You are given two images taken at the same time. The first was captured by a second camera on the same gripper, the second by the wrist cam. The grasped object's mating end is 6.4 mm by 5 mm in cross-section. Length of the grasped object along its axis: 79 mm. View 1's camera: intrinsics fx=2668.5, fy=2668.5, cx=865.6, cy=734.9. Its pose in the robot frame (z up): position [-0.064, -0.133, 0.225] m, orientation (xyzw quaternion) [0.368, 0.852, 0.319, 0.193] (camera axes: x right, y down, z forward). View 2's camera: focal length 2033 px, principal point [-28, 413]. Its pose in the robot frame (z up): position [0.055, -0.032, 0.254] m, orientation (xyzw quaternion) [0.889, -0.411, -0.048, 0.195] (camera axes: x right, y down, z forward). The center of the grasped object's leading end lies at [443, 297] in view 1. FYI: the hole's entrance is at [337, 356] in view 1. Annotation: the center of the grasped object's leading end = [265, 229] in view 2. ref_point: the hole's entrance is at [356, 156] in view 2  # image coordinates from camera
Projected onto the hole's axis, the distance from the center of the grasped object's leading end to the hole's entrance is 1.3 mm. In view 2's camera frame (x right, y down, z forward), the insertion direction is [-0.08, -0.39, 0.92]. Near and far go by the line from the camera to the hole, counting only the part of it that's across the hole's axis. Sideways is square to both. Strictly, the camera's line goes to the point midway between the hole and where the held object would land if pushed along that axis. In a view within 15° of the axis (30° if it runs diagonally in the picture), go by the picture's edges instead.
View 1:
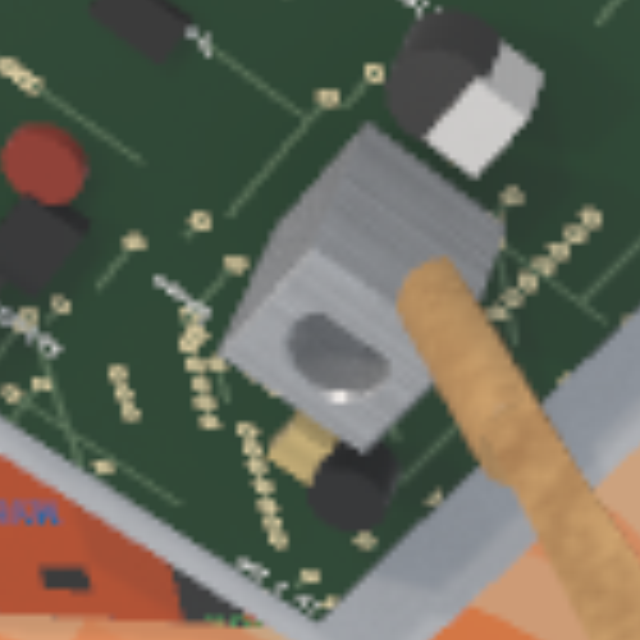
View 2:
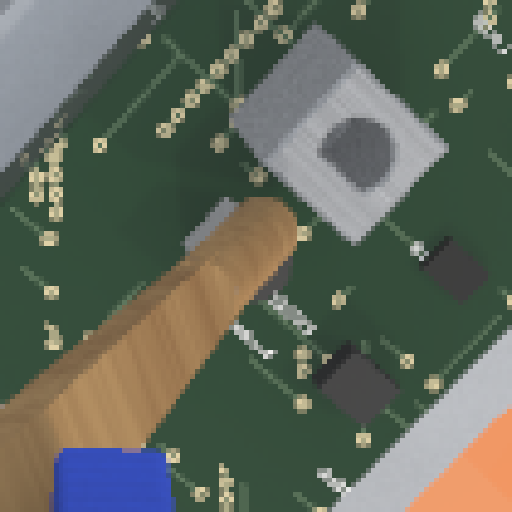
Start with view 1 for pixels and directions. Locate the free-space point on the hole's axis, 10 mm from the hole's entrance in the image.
[301, 446]
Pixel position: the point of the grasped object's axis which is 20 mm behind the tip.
[537, 460]
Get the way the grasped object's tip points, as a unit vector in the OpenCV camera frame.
[-0.40, -0.61, 0.69]
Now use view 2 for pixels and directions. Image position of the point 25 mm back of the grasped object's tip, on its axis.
[173, 326]
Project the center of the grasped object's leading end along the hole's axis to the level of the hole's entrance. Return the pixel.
[262, 224]
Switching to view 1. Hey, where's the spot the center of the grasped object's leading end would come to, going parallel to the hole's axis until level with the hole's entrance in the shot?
[447, 286]
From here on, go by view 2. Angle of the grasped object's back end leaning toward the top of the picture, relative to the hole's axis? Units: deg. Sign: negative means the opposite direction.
-2
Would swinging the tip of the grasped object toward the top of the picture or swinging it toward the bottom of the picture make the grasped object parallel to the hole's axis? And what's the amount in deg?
Down, 2°
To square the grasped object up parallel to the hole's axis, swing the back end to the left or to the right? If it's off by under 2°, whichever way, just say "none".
Right
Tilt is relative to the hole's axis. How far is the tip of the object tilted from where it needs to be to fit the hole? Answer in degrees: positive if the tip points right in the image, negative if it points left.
+29°
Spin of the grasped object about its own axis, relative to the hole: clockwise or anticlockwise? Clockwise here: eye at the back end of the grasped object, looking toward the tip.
Clockwise
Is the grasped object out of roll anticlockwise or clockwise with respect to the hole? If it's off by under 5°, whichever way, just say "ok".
Clockwise
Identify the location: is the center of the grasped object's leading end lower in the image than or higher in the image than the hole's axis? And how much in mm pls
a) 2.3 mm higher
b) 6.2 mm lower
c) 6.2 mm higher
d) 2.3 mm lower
b
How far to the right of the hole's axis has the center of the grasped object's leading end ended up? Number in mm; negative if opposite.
-8.3
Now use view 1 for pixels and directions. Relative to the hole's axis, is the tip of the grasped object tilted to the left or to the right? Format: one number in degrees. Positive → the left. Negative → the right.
25
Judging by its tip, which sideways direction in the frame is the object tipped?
Left
